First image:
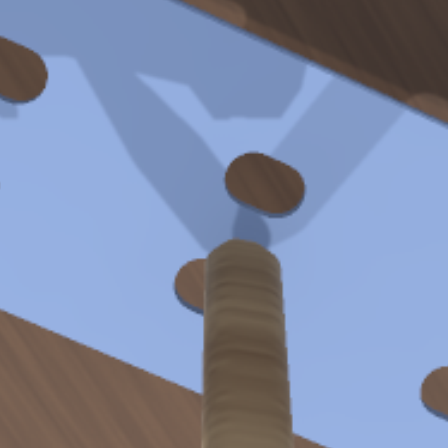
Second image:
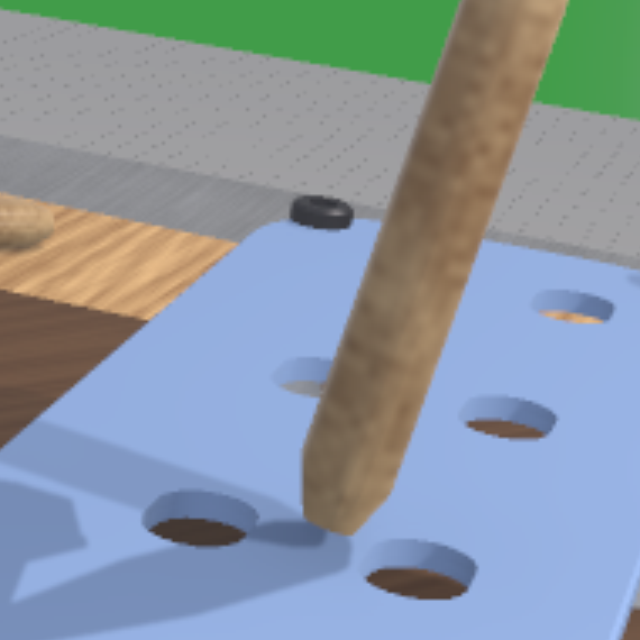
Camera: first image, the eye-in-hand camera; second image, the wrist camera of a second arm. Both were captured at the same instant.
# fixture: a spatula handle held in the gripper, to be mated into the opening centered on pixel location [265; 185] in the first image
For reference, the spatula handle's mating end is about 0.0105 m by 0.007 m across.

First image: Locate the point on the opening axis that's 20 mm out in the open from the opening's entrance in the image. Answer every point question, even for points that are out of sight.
[266, 230]
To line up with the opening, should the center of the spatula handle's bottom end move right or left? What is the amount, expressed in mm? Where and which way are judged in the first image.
Right, 3.1 mm
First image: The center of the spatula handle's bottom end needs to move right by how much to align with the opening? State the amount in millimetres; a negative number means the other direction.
3.1
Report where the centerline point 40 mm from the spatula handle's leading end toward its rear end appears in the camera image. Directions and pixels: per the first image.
[247, 435]
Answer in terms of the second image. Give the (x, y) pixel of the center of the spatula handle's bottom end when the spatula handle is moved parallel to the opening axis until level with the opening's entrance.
[325, 541]
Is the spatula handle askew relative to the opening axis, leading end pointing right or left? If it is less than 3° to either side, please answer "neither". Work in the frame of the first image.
neither
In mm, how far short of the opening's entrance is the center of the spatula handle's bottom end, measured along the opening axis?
1.9 mm
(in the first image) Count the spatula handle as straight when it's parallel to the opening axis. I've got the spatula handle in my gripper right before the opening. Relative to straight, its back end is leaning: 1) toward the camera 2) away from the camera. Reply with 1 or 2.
2
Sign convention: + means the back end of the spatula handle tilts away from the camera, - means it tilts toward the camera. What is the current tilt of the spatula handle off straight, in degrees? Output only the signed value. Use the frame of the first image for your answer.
+12
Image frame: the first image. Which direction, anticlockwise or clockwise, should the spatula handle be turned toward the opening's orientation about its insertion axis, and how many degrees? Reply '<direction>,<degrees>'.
clockwise,13
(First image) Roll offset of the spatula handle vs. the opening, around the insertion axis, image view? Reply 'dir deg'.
ccw 13
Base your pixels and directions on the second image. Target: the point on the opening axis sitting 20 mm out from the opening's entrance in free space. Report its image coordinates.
[231, 267]
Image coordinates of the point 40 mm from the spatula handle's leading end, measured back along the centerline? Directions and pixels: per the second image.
[507, 18]
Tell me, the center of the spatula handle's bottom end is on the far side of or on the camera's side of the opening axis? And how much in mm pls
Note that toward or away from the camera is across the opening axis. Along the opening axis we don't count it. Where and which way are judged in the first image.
Far side, 9.2 mm
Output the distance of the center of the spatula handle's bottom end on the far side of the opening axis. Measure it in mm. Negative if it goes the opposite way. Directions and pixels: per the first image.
9.2
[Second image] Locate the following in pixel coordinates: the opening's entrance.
[200, 517]
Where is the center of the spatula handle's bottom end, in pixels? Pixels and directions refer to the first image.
[242, 253]
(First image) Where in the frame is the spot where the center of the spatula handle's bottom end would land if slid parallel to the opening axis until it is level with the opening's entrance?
[242, 248]
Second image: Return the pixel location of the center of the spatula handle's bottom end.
[329, 518]
